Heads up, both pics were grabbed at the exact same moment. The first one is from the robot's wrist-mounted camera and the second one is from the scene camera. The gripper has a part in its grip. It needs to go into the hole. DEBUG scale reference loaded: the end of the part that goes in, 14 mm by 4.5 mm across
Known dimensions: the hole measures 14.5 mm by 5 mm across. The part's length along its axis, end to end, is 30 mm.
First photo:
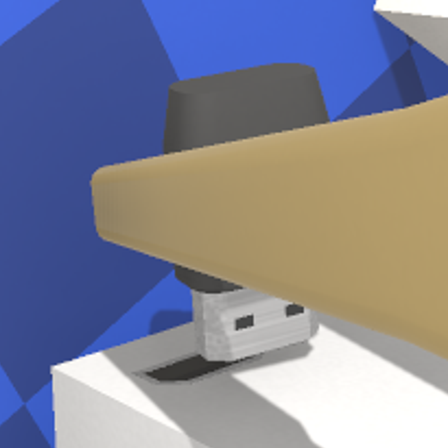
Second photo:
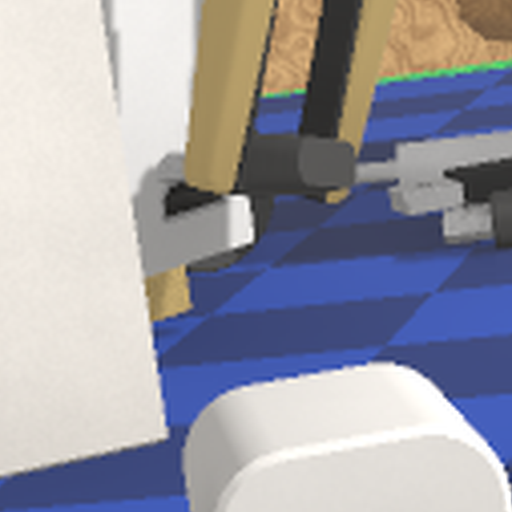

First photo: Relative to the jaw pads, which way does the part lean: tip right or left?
Right

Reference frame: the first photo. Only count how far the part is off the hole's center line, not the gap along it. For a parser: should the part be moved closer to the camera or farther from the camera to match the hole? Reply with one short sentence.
It should be moved farther from the camera.

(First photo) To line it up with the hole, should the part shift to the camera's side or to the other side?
the other side

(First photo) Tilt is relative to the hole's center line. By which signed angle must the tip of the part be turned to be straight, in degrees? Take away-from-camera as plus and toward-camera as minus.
-2.3°

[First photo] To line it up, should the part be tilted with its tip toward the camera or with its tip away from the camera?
Tilt it 2.3° with its tip toward the camera.

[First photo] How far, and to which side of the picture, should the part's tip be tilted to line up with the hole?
2.9° to the left

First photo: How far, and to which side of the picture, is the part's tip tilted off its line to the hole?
2.9° to the right

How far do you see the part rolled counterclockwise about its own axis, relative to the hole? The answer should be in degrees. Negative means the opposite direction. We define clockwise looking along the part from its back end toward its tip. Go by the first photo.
-15.4

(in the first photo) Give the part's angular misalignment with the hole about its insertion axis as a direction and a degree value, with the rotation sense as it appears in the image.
clockwise 15.4 deg
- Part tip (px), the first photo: (262, 344)
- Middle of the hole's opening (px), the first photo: (206, 362)
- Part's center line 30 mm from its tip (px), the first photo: (243, 78)
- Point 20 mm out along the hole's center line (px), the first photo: (203, 190)
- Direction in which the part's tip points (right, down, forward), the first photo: [0.14, 0.94, 0.29]
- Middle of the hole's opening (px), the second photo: (192, 194)
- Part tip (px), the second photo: (184, 169)
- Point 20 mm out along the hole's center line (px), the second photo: (281, 192)
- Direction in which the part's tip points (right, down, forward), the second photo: [-0.79, 0.07, 0.61]
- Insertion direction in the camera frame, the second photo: [-0.75, 0.07, 0.66]
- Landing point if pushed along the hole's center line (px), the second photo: (173, 169)
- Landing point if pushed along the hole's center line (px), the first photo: (262, 366)

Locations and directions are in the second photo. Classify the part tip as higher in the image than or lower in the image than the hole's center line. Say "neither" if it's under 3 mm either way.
Higher

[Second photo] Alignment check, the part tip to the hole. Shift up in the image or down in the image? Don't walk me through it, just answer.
Down
